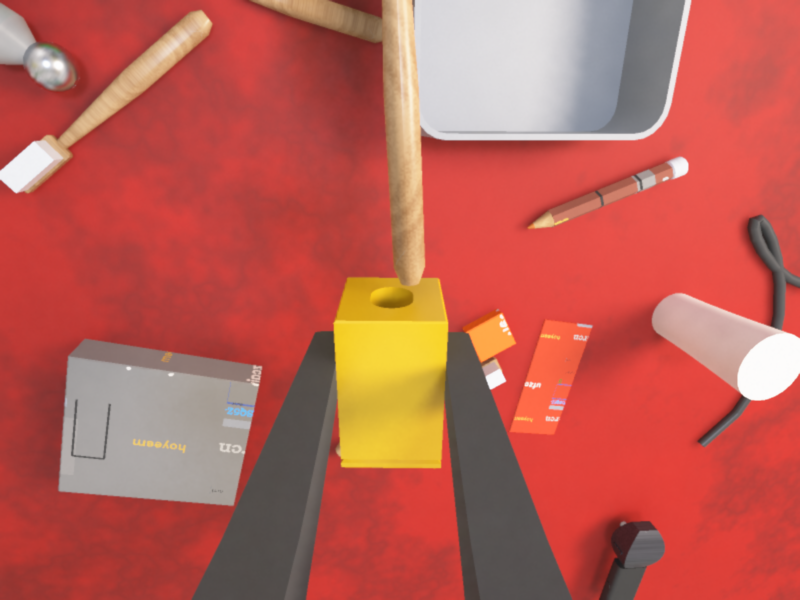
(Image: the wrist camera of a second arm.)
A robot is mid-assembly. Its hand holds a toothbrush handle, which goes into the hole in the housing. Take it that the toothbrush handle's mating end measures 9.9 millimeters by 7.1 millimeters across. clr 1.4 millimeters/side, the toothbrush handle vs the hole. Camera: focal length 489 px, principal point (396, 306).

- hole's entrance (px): (392, 297)
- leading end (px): (409, 281)
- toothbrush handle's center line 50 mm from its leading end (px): (398, 37)
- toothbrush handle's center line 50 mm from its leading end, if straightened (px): (413, 34)
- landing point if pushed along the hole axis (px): (409, 295)
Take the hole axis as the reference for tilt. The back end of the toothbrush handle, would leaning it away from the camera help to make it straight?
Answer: No
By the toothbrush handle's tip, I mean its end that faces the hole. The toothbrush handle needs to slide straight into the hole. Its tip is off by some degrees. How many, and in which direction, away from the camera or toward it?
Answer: 3 degrees, toward the camera.
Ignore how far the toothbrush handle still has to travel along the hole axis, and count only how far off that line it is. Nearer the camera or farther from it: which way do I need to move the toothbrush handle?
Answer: Nearer the camera.
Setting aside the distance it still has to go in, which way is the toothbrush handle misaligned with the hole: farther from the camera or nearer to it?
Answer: Farther
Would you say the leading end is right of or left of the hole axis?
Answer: right
